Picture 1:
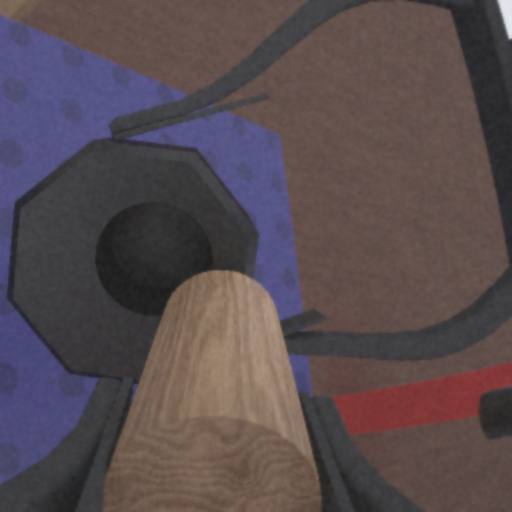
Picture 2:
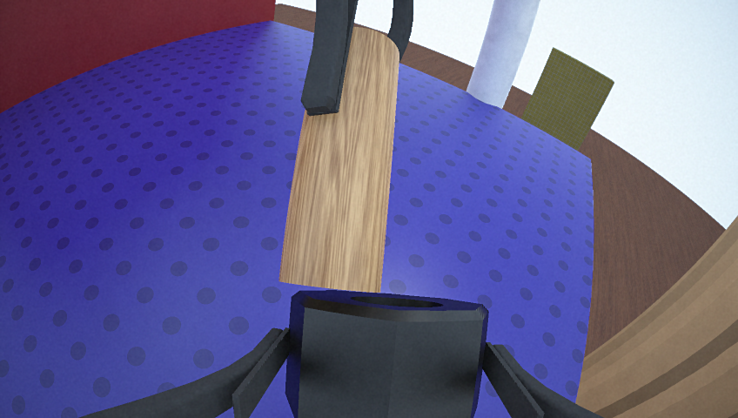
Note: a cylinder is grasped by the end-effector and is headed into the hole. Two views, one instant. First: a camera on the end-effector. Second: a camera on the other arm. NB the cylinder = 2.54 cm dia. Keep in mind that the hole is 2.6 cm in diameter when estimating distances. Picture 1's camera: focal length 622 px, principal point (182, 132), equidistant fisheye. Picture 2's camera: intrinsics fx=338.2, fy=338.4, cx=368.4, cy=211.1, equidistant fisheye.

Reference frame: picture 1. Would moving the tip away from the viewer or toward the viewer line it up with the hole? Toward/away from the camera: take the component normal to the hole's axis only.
Toward
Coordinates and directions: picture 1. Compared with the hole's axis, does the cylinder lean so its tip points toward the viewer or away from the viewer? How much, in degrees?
0°
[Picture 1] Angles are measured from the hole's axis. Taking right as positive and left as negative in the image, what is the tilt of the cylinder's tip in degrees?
3°
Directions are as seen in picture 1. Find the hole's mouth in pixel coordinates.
(153, 260)
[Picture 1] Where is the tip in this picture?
(220, 325)
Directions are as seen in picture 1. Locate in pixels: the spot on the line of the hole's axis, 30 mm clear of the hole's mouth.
(140, 296)
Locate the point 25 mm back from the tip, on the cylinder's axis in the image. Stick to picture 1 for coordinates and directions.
(218, 368)
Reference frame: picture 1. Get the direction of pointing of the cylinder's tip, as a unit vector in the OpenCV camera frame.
[0.07, -0.01, 1.00]
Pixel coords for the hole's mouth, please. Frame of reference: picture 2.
(396, 301)
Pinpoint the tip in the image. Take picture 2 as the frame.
(329, 287)
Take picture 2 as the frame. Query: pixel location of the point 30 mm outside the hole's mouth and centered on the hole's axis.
(404, 195)
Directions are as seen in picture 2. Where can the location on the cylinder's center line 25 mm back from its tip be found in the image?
(340, 190)
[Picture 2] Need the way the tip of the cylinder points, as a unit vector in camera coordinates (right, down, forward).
[-0.09, 0.97, -0.21]
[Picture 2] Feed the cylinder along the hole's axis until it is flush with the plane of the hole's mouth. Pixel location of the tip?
(328, 299)
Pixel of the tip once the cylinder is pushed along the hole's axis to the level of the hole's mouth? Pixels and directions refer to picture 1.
(219, 321)
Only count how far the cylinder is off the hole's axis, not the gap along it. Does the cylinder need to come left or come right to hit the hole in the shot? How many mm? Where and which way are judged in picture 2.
Right, 18 mm
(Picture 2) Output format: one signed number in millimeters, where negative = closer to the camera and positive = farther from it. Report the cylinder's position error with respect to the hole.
-10
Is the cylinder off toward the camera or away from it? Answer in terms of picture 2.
toward
